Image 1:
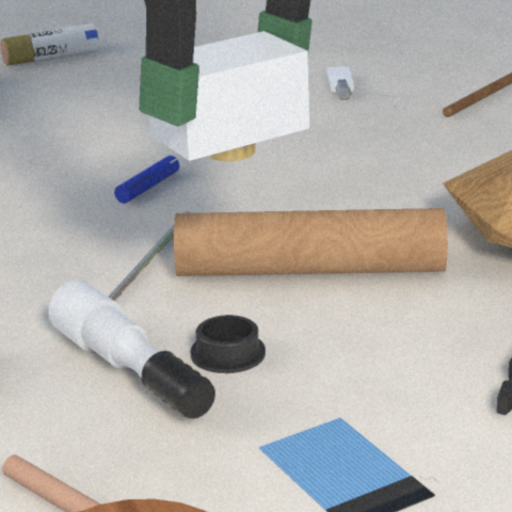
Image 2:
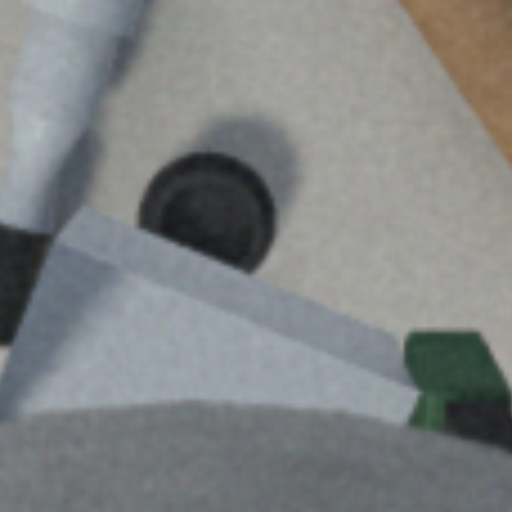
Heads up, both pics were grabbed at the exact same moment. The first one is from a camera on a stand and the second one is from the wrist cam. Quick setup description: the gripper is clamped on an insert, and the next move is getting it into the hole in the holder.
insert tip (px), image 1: [230, 152]
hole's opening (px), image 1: [226, 329]
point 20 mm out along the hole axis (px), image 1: [224, 271]
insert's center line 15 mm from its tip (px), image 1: [228, 103]
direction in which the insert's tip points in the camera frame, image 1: [0.05, 0.89, 0.44]
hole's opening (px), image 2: [206, 229]
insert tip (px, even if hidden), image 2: [202, 346]
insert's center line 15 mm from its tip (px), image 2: [198, 380]
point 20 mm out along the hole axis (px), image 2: [205, 251]
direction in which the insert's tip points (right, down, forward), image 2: [0.04, -0.16, 0.99]
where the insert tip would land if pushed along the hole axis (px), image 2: [206, 254]
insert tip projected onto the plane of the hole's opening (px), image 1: [237, 332]
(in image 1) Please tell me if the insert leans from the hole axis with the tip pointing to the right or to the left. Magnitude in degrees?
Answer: 0.8° right
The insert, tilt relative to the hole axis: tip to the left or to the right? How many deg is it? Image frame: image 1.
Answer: 0.8° right
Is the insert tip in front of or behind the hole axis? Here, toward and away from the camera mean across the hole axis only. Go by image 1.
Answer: in front
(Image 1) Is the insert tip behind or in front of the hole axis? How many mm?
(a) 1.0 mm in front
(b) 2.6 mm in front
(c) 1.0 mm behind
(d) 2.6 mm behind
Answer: b
